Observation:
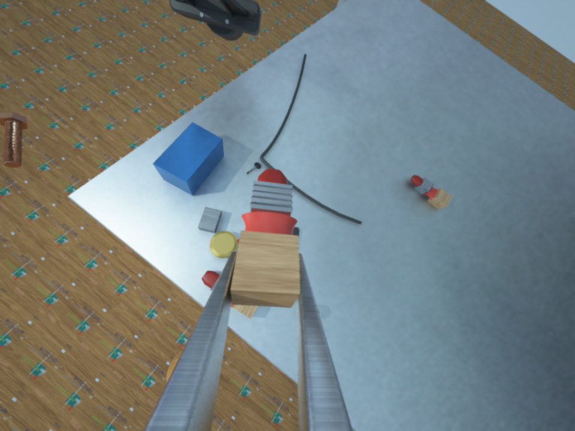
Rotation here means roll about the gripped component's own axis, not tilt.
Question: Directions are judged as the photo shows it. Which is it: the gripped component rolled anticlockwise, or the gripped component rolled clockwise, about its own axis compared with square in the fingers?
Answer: clockwise
